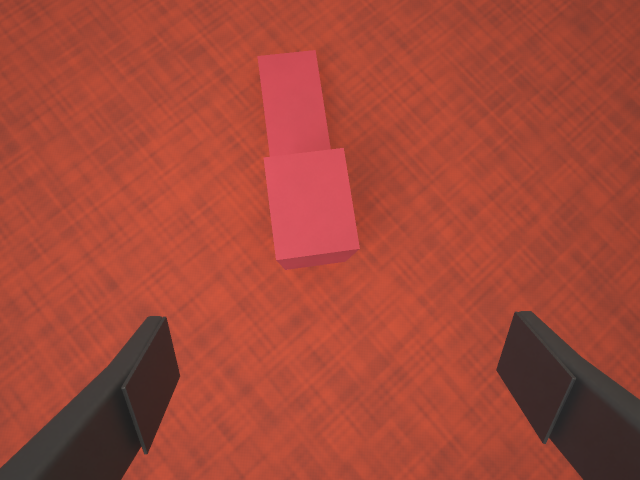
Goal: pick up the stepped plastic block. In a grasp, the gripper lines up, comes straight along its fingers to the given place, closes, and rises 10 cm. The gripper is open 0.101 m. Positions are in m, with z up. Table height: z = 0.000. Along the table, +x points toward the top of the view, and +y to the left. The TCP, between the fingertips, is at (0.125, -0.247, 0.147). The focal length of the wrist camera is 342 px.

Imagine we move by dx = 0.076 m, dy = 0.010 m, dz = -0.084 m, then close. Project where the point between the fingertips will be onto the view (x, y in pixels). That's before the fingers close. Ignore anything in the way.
(310, 188)

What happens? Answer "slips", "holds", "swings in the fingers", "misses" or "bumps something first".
holds

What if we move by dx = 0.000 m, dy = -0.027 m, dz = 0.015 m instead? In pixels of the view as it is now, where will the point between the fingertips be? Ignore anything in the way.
(449, 352)

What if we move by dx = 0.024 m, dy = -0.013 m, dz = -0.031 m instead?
(367, 272)
